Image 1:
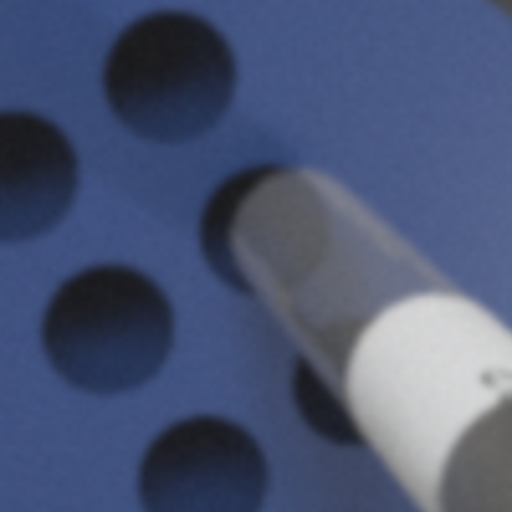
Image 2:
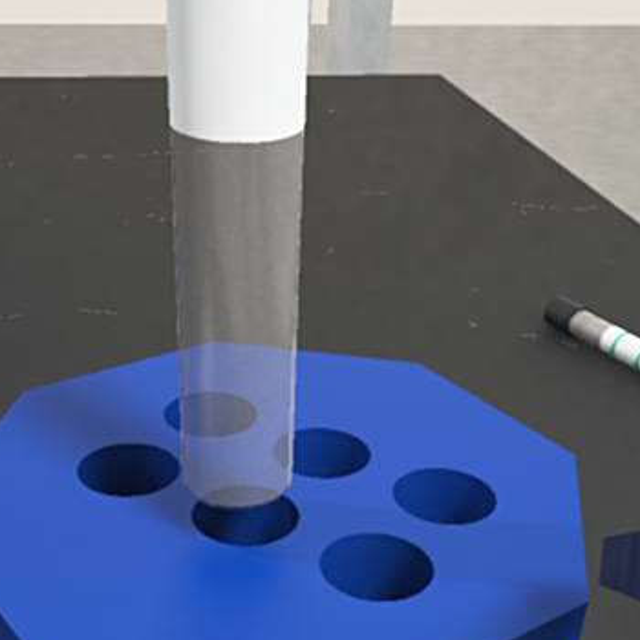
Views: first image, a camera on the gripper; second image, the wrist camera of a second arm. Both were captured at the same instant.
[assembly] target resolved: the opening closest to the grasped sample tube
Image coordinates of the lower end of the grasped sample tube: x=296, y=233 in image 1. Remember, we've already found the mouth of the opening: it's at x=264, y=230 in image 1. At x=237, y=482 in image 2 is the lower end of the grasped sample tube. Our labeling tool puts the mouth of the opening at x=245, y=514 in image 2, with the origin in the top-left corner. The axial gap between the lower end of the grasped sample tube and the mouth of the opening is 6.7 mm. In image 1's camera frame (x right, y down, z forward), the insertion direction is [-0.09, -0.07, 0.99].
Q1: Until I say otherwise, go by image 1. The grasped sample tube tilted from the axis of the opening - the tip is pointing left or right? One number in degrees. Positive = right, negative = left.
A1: -1
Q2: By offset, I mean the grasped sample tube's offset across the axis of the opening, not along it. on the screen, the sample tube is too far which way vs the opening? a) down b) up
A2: b
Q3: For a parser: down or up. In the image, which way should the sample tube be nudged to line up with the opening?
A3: down
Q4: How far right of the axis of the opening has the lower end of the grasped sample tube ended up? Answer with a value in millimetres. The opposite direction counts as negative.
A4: 2
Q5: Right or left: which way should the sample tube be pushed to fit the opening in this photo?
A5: It should be pushed to the left.
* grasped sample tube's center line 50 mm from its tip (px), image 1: x=445, y=394
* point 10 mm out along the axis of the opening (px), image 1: x=284, y=256
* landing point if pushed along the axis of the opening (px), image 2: x=236, y=523
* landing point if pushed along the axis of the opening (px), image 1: x=282, y=217
